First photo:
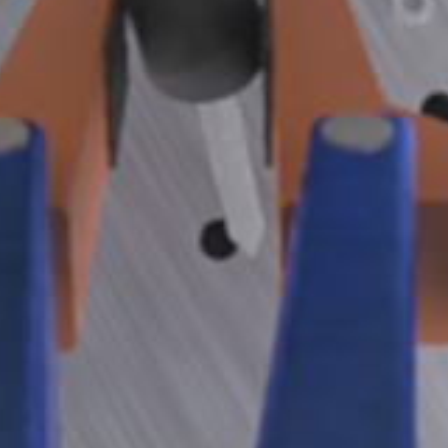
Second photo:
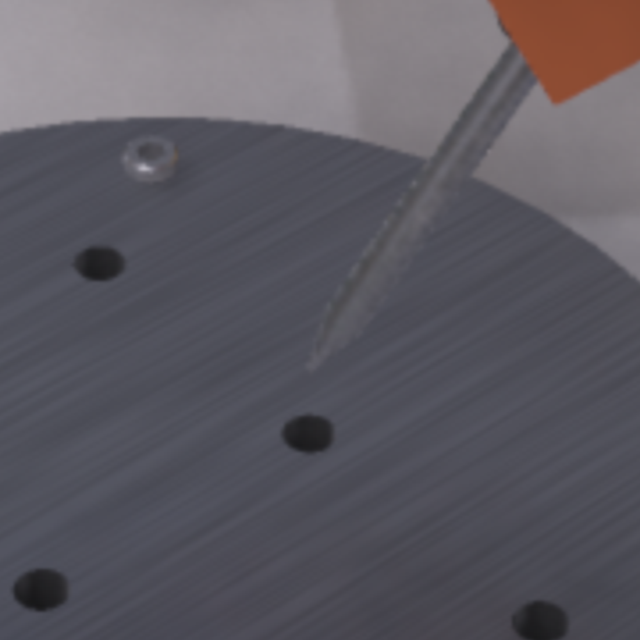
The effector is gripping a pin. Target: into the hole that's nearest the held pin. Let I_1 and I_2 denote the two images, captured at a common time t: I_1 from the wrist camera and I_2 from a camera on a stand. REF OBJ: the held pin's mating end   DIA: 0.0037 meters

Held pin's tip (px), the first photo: x=252, y=254
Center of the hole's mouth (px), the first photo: x=219, y=239
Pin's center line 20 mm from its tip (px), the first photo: x=229, y=155
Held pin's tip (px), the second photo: x=309, y=368
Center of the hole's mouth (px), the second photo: x=309, y=433
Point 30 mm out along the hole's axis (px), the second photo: x=316, y=173
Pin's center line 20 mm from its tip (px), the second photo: x=435, y=188
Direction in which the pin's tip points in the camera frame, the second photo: [-0.54, 0.74, 0.40]
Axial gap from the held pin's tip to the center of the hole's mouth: 11.5 mm
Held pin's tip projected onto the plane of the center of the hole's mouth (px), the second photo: x=307, y=464
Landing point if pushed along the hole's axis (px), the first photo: x=252, y=247

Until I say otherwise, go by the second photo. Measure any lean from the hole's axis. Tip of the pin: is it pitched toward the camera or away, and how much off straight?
Toward, 16°

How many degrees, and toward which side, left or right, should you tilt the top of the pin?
30 degrees, left

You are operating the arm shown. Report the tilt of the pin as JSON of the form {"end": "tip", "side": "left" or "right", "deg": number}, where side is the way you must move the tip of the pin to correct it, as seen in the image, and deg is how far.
{"end": "tip", "side": "right", "deg": 30}

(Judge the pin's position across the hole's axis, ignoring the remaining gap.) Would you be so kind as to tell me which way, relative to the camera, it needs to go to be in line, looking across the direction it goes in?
Away from the camera

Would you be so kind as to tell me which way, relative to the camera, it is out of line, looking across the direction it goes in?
Toward the camera

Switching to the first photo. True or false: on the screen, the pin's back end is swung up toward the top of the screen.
True

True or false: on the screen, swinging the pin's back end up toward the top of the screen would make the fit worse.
True
